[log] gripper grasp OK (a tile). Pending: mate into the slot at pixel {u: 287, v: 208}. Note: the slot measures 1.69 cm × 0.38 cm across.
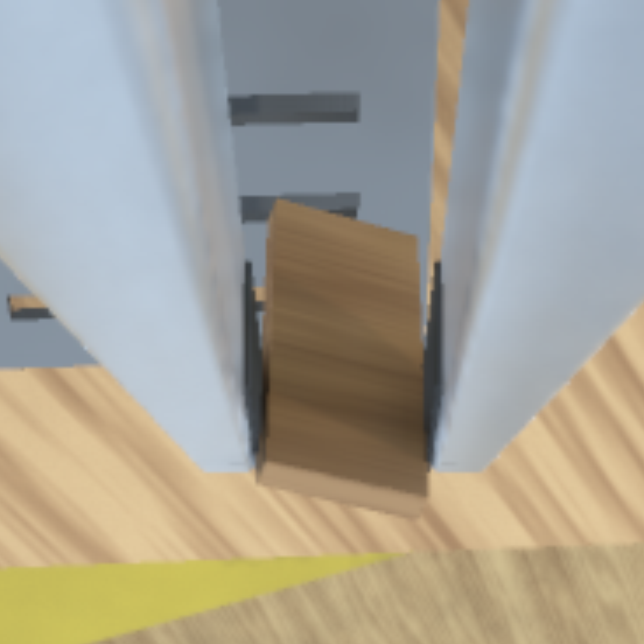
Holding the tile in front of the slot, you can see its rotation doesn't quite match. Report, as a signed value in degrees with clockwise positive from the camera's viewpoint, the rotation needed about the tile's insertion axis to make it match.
-18 degrees
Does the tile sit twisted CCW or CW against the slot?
It sits twisted 18° CW.
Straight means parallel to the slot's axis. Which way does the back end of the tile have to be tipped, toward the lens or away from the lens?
Toward the lens
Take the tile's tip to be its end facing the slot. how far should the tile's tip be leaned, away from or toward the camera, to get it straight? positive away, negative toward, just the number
+2°
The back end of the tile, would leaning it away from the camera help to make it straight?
No
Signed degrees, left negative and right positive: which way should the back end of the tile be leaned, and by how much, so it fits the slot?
+3°
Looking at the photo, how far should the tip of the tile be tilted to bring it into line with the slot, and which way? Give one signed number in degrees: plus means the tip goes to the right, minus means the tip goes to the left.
-3°
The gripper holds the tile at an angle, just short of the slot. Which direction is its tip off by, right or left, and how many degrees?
Right, 3 degrees
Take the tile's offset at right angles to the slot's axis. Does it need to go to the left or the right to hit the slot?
left
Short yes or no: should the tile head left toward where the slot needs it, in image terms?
Yes
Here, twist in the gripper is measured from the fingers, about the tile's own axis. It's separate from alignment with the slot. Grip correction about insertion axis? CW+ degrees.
-18°
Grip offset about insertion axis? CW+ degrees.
+18°
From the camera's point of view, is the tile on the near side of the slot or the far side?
The near side.
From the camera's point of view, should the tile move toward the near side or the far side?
Toward the far side.
